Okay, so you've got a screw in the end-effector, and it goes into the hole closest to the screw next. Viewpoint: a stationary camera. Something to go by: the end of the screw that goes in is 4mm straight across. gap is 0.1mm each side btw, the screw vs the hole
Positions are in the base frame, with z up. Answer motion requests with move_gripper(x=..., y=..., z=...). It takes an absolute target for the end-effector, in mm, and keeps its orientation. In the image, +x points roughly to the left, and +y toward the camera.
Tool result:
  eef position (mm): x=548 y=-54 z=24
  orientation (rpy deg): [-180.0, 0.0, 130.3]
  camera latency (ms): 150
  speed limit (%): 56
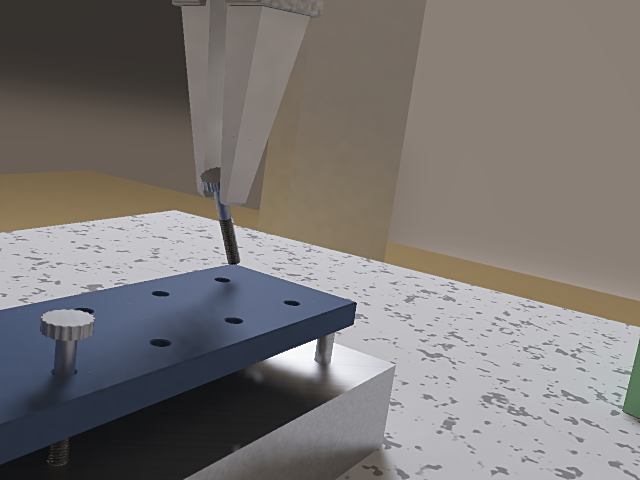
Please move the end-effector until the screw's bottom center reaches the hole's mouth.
move_gripper(x=550, y=-49, z=19)

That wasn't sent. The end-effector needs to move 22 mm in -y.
move_gripper(x=548, y=-76, z=24)
